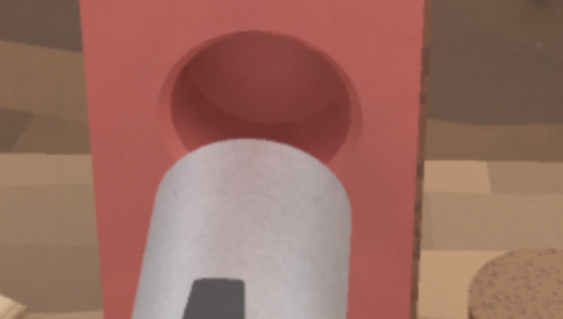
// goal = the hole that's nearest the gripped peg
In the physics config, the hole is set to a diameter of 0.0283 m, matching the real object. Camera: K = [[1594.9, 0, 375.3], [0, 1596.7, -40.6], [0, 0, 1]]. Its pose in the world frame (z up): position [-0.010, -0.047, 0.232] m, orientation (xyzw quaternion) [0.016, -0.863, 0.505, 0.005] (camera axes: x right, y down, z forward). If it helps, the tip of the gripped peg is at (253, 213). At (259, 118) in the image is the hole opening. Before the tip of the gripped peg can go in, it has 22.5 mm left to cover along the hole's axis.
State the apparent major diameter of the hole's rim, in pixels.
183
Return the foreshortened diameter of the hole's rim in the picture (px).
149
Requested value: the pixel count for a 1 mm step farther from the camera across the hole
5.3
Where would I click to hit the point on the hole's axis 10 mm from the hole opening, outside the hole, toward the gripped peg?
(254, 156)
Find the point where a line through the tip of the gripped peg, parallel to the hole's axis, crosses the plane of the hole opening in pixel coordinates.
(265, 122)
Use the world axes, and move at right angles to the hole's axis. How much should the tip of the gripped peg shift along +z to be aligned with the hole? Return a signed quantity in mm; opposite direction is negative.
1
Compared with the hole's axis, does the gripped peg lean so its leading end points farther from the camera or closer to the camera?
Closer
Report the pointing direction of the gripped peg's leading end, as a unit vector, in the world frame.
[0.00, -1.00, 0.09]
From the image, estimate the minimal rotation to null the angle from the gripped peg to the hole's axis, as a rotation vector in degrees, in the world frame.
[5, 0, 0]
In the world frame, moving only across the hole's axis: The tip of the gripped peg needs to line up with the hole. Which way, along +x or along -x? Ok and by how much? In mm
1 mm +x
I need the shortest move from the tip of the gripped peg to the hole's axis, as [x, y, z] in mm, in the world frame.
[0.9, 0.0, 0.8]
